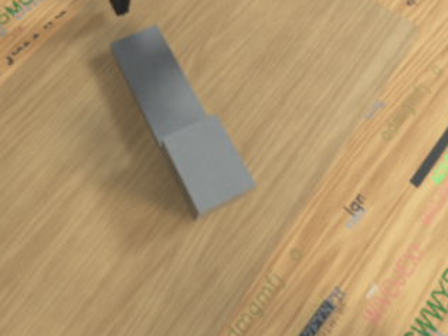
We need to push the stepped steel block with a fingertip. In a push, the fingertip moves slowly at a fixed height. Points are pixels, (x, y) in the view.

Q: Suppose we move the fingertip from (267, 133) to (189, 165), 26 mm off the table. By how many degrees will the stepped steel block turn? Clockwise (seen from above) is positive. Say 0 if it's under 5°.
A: 23
